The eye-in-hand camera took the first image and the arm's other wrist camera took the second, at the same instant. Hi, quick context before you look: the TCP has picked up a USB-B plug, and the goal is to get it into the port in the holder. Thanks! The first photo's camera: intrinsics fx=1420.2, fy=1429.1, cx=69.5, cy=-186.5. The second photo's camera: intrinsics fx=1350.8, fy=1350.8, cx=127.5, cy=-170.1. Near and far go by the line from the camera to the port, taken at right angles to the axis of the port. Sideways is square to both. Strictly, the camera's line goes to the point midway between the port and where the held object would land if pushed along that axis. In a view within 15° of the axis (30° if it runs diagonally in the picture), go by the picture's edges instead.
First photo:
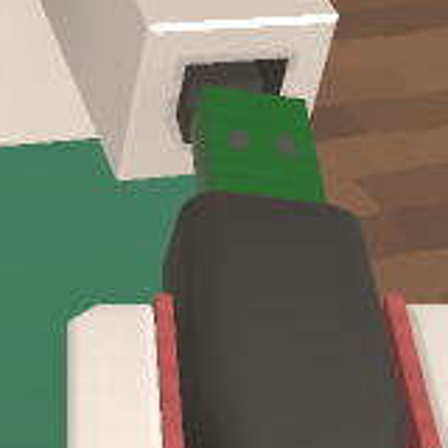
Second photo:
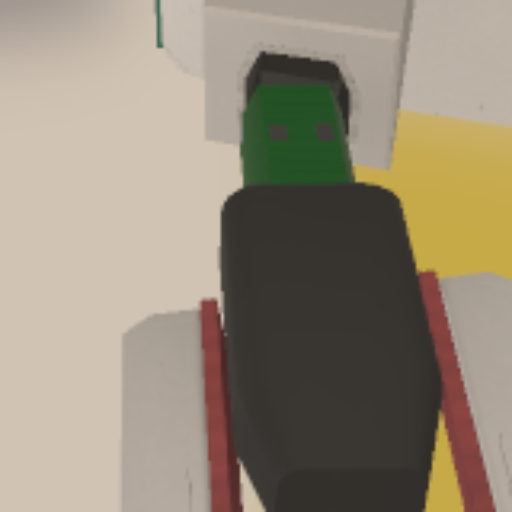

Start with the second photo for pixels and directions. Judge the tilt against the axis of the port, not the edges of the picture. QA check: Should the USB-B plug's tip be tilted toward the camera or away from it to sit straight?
The tip should be tilted 5° toward the camera.
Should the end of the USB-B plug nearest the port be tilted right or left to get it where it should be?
right
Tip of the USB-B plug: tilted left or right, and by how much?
Left by 15°
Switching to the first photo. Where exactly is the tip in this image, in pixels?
(242, 125)
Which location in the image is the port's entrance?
(228, 101)
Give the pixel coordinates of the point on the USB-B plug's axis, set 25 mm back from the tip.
(284, 407)
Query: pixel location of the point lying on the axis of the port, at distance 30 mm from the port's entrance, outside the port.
(406, 421)
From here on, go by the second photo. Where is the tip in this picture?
(291, 117)
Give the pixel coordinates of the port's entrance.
(297, 92)
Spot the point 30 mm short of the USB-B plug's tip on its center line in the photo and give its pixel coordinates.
(342, 452)
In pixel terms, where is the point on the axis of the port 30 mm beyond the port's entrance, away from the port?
(221, 413)
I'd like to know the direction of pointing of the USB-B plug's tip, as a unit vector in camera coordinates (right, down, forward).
[0.00, -0.50, 0.87]
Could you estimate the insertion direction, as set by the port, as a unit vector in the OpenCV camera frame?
[0.26, -0.53, 0.80]
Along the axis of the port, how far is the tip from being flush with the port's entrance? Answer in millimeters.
2.9 mm
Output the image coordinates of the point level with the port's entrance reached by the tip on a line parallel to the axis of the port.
(297, 92)
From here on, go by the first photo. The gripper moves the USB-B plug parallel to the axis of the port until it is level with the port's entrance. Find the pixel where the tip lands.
(228, 101)
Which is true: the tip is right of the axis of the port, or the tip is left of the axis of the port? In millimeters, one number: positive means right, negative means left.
0.0
